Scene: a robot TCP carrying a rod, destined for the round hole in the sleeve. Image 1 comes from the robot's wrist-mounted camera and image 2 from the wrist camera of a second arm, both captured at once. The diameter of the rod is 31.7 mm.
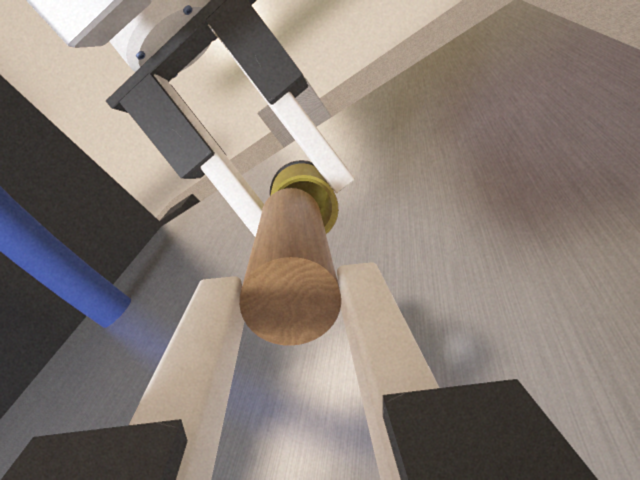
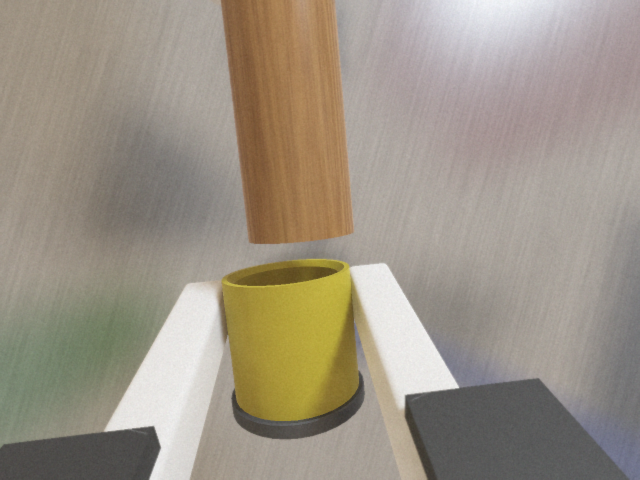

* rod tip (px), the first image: [291, 217]
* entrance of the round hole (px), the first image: [303, 210]
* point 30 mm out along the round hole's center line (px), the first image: [305, 227]
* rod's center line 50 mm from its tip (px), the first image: [291, 254]
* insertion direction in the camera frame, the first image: [-0.08, -0.36, 0.93]
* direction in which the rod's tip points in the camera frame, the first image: [-0.08, -0.36, 0.93]
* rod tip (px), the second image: [301, 236]
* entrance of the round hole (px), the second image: [286, 271]
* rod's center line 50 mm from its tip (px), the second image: [284, 63]
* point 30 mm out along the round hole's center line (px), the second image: [276, 174]
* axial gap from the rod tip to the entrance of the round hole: 11 mm
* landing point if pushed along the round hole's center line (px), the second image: [305, 271]
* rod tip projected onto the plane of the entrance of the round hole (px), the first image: [291, 211]
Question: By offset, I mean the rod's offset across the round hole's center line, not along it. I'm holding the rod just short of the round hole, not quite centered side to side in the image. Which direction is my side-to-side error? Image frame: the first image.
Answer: Leftward.
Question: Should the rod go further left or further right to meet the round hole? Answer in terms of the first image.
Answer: right
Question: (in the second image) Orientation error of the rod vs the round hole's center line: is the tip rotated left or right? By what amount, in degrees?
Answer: 0°
